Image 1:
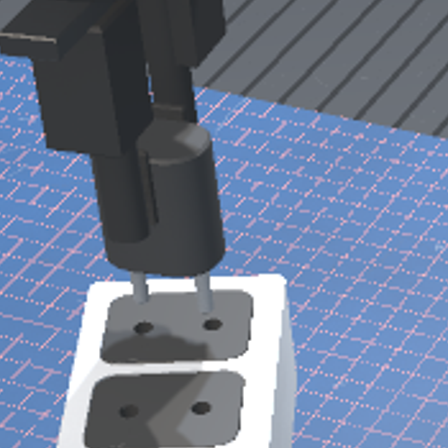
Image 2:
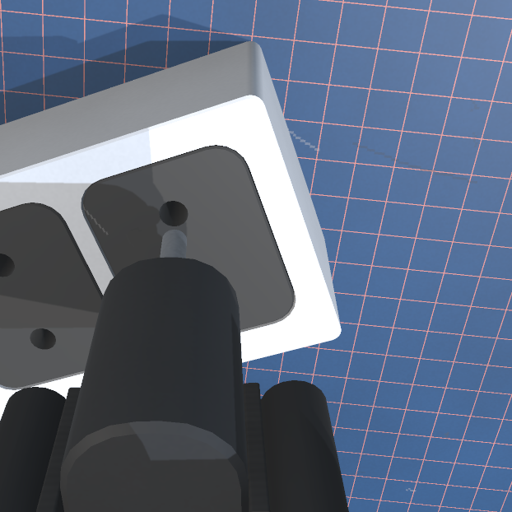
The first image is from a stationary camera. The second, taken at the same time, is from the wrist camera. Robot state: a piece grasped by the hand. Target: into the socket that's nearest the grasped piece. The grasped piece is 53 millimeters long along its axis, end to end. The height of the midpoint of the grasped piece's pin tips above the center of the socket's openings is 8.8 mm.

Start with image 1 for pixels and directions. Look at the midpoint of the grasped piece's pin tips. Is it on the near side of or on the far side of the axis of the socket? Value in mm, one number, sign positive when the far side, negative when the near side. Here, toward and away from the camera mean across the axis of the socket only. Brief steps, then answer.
Image 1: tip at (174, 305), socket at (178, 326)
Image 2: tip at (177, 284), socket at (191, 254)
Let g be the gap along the axis, d the offset away from image 1's camera, and s the offset to the right in image 1
s ≈ -0.1 mm
In image 1 it looks 5.8 mm out along the axis: 0.81 g + 0.59 d = 5.8
In image 2 it looks 5.6 mm out along the axis: 0.53 g - 0.52 d + 0.67 s = 5.6
Solving: g = 8.7 mm, d = -2.1 mm
Answer: -2.1
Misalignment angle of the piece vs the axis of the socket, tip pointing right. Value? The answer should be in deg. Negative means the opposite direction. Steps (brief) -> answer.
Tip at (174, 305)
50 mm back along its center line: (150, 146)
If it were straight, that would be at (149, 151)
The difference has a component of 1.8 px right
At about 3.89 px/mm, that's 1.8 / 3.89 = 0.5 mm
Its back end leans asin(0.5 / 50) = 1° that way, so its tip points left
Answer: -1
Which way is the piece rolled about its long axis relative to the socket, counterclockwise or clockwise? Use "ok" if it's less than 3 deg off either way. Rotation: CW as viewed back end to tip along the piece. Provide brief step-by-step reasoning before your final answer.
Across its tip, its midline runs from (135, 299) to (213, 310)
Matched to the socket, that would run from (131, 307) to (216, 303)
So it's rolled about 18° clockwise
Answer: Clockwise
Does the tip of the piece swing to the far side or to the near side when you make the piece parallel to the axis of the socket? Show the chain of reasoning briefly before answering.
If it were straight, the piece would be seen about 54° from end-on
It's seen about 57° from end-on
Its back end leans 57 - 54 = 3° to the far side, so its tip points to the near side
Answer: Far side
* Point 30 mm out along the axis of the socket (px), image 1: (163, 237)
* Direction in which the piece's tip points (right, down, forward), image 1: [0.02, 0.82, 0.57]
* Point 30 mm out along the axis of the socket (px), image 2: (177, 356)
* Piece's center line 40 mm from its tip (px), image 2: (164, 449)
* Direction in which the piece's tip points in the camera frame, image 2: [0.00, -0.44, 0.90]
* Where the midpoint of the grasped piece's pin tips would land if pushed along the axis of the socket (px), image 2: (181, 258)
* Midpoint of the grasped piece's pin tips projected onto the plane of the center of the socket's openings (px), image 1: (178, 330)
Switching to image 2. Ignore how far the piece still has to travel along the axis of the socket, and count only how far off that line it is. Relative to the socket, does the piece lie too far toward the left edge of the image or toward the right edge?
It lies too far toward the left edge.
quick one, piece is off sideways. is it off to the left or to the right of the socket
to the left
